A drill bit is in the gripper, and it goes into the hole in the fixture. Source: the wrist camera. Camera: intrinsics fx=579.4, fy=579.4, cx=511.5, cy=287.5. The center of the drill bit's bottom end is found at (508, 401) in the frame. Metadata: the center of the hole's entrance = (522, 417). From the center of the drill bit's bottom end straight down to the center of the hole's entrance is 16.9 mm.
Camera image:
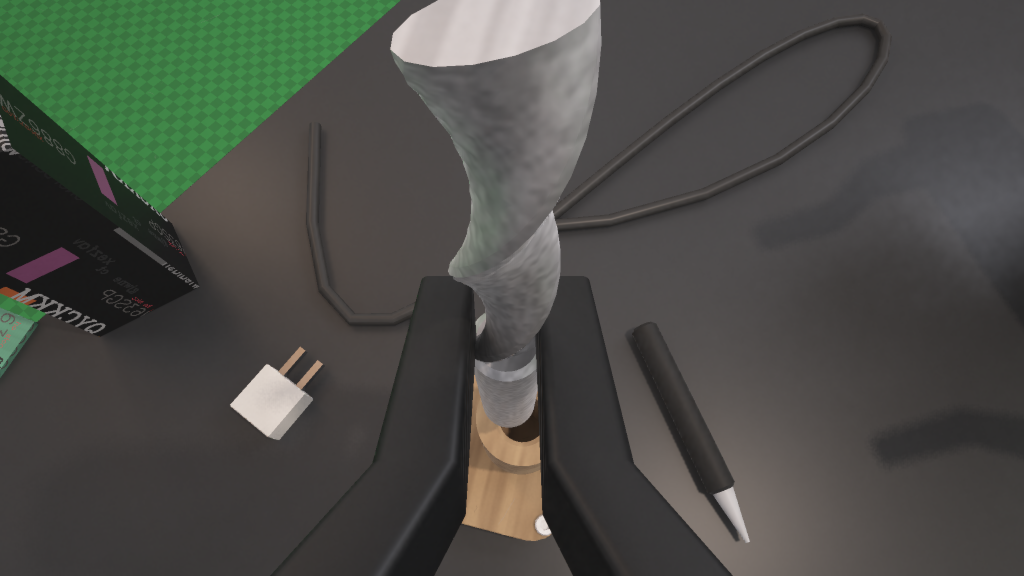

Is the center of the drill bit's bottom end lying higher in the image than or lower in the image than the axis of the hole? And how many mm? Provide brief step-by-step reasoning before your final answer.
Bottom at (508, 401), hole at (522, 417)
Gap along the axis ≈ 16.9 mm
Pushed straight in, it lands at (509, 413)
Its miss has a component of 3.5 px toward the top of the picture
Scale that way ≈ 3.84 px/mm
Offset = 3.5 / 3.84 = 0.9 mm
Answer: higher, 0.9 mm
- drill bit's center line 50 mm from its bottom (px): (506, 342)
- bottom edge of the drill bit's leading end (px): (508, 422)
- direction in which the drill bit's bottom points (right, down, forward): [0.00, 0.37, 0.93]
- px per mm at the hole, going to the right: 3.8
